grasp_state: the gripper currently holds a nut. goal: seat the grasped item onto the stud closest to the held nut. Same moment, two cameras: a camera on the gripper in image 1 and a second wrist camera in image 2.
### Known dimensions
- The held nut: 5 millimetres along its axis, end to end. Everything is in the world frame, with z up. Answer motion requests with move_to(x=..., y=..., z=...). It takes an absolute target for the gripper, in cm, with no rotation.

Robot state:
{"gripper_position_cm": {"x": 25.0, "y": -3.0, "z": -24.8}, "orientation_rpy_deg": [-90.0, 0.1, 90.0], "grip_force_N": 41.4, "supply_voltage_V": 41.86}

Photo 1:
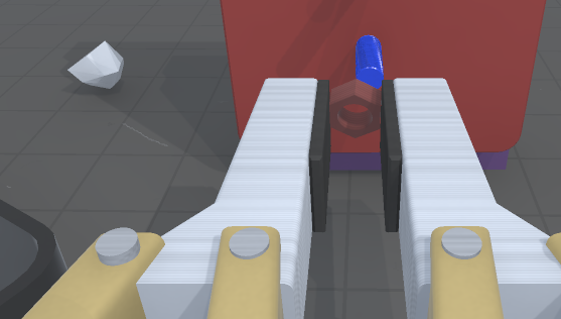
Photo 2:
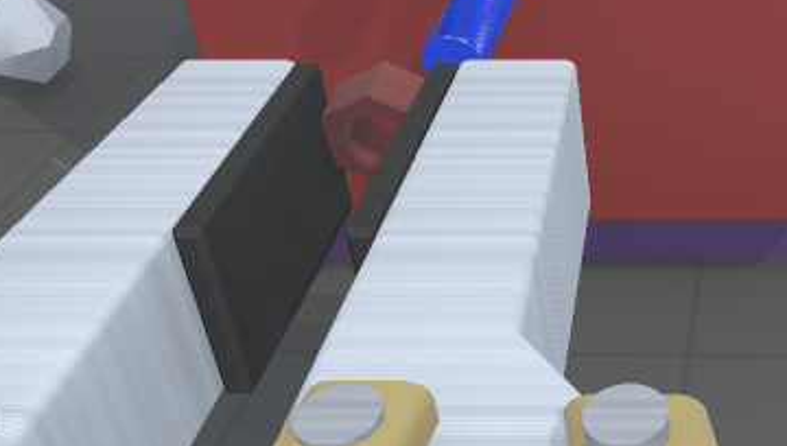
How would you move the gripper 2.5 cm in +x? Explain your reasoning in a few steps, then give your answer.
Now at {"x": 25.0, "y": -3.0, "z": -24.8}
Move by {"x": 2.5, "y": 0.0, "z": 0.0}
x: 25.0 + 2.5 = 27.5
y: -3.0 + 0.0 = -3.0
z: -24.8 + 0.0 = -24.8
Final answer: move_to(x=27.5, y=-3.0, z=-24.8)
